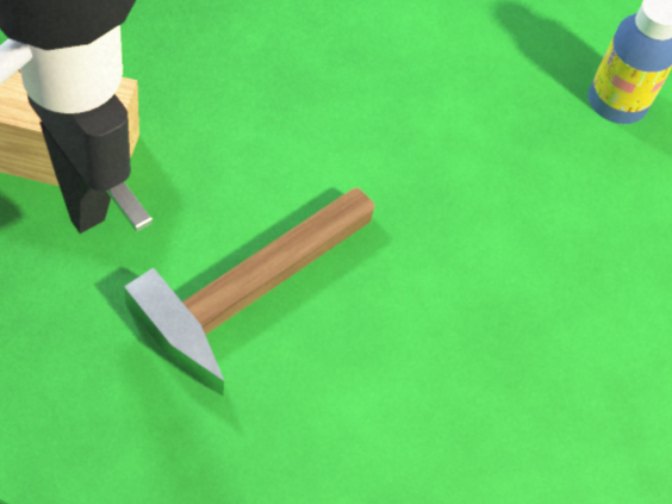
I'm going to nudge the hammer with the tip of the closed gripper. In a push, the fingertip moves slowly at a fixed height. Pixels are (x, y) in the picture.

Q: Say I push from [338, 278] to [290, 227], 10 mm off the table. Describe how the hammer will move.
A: It slides, and turns counterclockwise by about 20° (seen from above).
